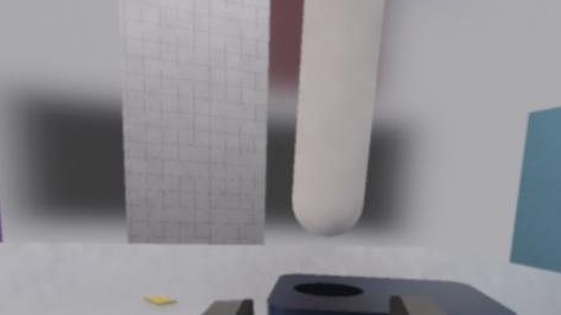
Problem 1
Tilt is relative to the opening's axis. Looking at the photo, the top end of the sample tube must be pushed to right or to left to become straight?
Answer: left
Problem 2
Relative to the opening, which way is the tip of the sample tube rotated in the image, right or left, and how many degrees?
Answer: Left, 2 degrees
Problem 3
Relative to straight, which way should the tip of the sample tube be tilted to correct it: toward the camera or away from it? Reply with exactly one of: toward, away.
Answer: toward
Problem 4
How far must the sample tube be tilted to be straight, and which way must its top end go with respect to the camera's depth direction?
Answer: 5 degrees, top end away from the camera
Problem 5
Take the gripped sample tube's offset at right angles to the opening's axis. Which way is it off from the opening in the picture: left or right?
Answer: Left
